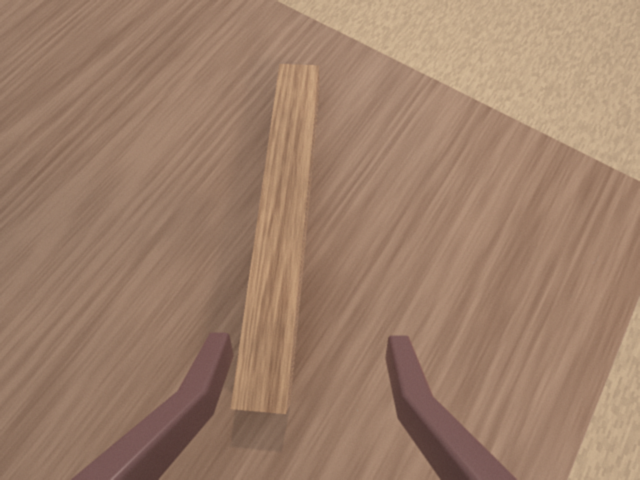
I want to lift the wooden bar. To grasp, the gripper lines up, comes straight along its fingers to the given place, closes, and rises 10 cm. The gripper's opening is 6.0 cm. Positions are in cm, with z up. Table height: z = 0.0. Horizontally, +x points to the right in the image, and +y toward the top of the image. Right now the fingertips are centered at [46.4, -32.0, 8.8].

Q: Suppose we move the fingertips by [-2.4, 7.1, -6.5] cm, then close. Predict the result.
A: It's held firmly, and lifts cleanly.

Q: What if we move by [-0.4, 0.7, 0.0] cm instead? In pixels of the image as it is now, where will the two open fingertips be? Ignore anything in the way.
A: [223, 326] and [375, 329]

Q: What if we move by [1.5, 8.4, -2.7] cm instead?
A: [286, 181] and [395, 181]

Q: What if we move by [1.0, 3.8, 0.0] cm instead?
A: [261, 249] and [403, 250]

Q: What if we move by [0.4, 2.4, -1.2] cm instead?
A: [253, 286] and [387, 287]

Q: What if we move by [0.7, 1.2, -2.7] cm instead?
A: [265, 315] and [389, 316]

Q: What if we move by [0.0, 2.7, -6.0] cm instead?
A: [265, 291] and [364, 292]

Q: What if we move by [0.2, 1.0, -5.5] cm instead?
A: [266, 321] and [370, 322]
